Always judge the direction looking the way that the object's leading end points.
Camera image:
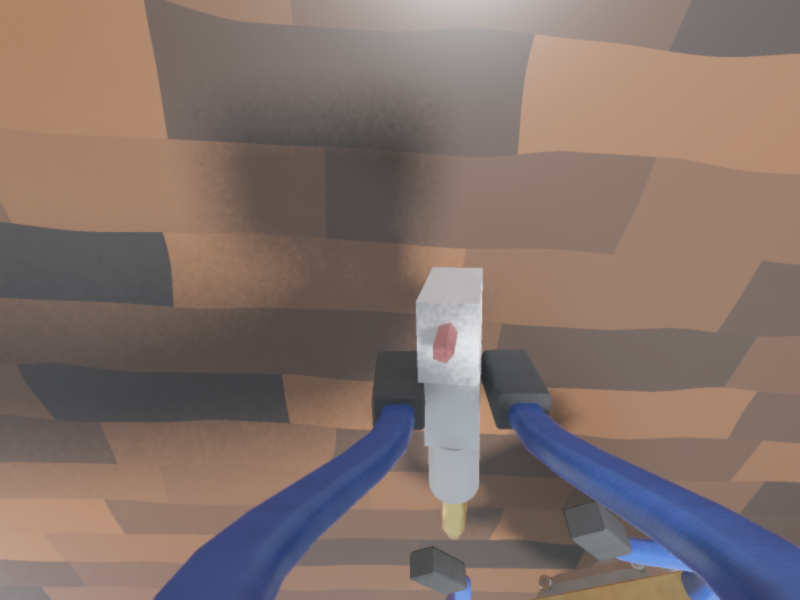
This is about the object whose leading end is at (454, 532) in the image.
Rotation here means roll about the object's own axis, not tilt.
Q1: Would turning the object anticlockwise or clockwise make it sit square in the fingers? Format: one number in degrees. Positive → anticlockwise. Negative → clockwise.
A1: 11
